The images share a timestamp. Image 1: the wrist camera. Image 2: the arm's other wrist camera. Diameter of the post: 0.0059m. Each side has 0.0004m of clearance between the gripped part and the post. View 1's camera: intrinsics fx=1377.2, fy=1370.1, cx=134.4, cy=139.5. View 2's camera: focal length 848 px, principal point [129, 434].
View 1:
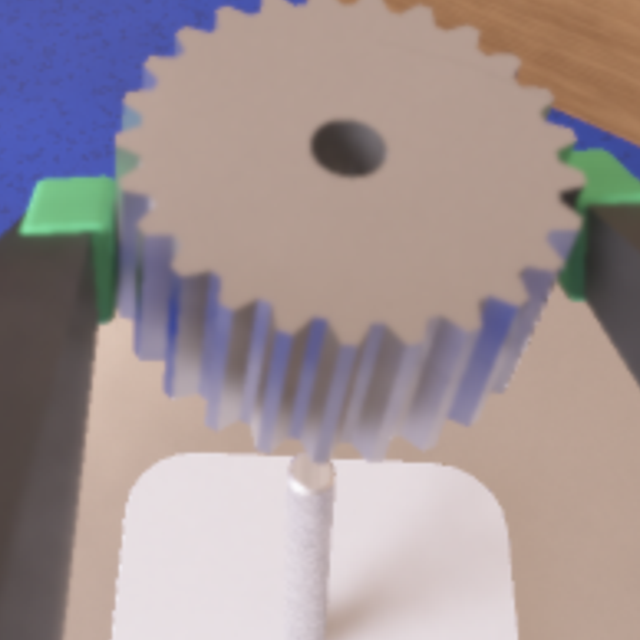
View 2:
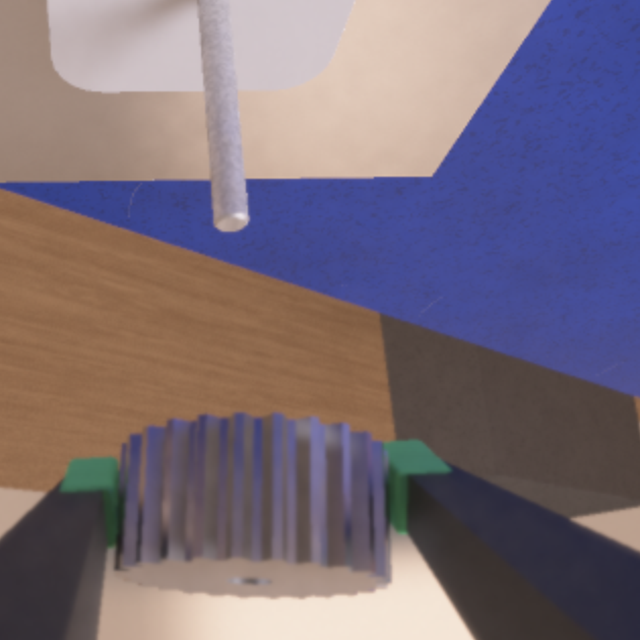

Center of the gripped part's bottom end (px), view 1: [320, 276]
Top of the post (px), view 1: [311, 471]
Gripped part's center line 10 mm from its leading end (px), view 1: [334, 214]
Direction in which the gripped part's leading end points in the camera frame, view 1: [-0.02, 0.65, 0.76]
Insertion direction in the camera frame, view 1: [0.07, 0.68, 0.73]
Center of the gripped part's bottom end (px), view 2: [251, 455]
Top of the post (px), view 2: [231, 224]
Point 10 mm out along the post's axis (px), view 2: [235, 278]
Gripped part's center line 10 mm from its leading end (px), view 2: [250, 518]
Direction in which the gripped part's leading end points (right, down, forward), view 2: [0.06, -0.95, 0.30]
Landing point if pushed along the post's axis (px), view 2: [231, 219]
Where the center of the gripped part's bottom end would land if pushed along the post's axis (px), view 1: [312, 483]
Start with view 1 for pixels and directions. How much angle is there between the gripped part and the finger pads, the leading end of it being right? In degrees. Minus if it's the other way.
-5
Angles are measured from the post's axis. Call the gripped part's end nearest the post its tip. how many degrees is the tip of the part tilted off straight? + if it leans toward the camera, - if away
-2°
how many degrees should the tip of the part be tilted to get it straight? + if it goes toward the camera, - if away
+2°
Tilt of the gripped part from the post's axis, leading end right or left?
Left
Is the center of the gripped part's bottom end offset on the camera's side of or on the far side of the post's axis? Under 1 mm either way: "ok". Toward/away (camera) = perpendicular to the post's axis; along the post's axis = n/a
Camera's side
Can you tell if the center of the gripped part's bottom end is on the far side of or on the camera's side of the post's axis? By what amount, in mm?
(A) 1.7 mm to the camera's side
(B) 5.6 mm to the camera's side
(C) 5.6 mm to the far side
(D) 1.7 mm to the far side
A
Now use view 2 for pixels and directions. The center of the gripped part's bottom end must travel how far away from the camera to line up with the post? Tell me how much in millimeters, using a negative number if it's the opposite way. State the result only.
1.7
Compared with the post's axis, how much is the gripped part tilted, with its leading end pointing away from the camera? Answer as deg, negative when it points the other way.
3
